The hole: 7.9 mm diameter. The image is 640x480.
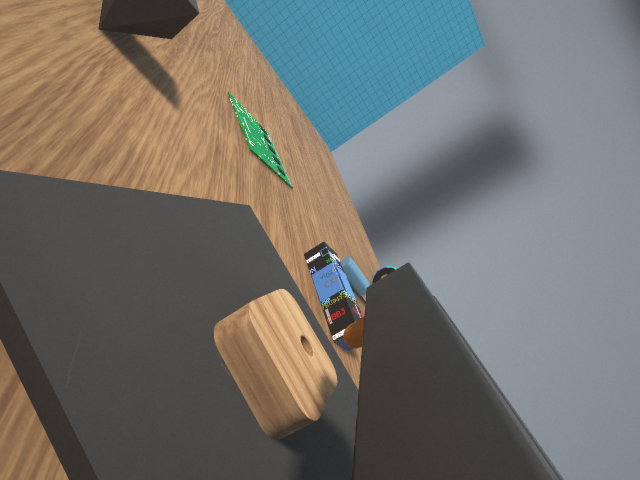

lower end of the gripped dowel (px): (346, 341)
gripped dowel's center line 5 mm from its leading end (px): (358, 334)
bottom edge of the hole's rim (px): (312, 355)
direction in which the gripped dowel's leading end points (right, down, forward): [-0.71, 0.56, 0.42]
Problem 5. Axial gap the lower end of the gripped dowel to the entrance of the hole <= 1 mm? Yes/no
no
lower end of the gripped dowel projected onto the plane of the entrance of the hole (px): (305, 364)
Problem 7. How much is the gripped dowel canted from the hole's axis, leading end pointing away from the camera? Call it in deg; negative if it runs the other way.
13.2
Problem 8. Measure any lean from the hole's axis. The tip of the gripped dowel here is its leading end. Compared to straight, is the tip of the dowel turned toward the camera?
No
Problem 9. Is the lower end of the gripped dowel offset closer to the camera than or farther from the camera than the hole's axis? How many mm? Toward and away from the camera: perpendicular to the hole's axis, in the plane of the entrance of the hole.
closer, 9 mm
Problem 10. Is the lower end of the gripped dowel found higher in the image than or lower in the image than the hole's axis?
lower
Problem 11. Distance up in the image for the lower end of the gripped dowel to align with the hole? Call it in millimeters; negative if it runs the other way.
5
